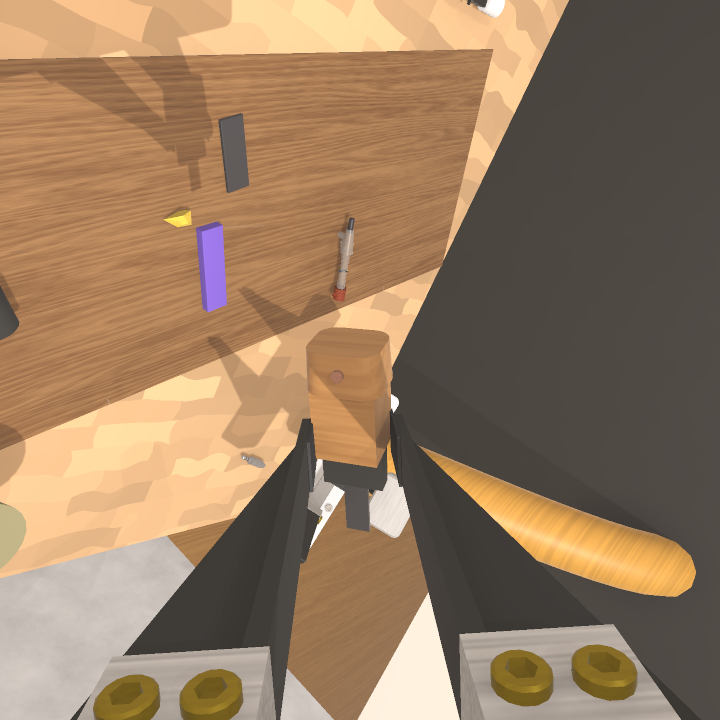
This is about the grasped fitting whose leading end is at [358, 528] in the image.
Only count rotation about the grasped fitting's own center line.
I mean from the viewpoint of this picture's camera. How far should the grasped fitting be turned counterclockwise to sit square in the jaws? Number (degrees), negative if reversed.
+20

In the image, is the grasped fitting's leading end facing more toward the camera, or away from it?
Away
